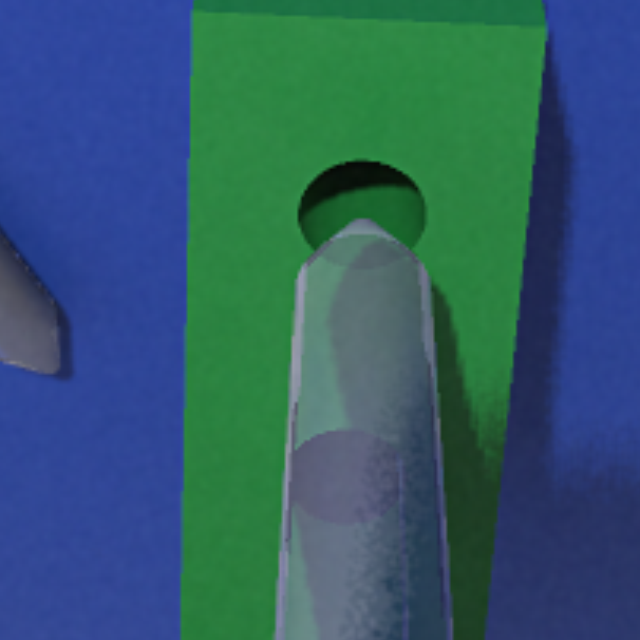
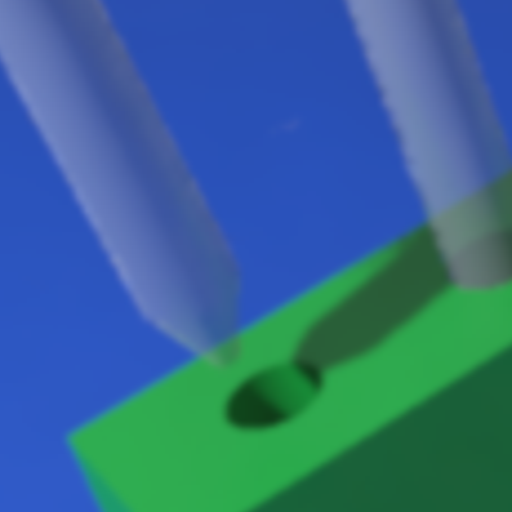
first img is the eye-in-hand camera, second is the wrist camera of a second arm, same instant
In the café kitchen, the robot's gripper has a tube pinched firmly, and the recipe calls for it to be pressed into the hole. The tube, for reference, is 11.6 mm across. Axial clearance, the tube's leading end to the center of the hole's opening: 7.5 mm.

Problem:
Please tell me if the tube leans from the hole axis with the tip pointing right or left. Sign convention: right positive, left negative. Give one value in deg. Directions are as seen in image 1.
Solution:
0
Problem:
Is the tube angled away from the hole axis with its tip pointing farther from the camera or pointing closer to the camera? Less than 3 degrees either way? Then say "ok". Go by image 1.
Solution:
farther
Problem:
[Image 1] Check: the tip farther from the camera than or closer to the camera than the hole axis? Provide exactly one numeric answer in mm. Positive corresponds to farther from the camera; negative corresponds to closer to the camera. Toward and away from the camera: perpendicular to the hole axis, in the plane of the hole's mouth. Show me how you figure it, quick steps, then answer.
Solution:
Image 1: tip at (363, 232), hole at (362, 215)
Image 2: tip at (227, 358), hole at (273, 395)
Let g be the gap along the axis, d the offset away from image 1's camera, and s the offset to the right in image 1
s ≈ 0.1 mm
In image 1 it looks 1.5 mm out along the axis: 0.56 g + 0.83 d = 1.5
In image 2 it looks 5.9 mm out along the axis: 0.84 g + 0.15 d + 0.52 s = 5.9
Solving: g = 7.5 mm, d = -3.3 mm
So: -3.3
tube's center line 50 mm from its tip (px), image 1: (363, 613)
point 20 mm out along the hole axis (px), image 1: (362, 348)
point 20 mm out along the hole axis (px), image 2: (214, 253)
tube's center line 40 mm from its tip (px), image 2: (74, 74)
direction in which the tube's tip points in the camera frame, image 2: [0.36, 0.83, 0.43]
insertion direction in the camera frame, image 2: [0.30, 0.87, 0.40]
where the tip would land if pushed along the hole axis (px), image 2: (250, 410)
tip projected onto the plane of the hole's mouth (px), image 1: (362, 186)
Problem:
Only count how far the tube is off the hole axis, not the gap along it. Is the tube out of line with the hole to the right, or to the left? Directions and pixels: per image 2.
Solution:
left
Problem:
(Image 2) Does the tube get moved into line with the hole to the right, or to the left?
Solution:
right
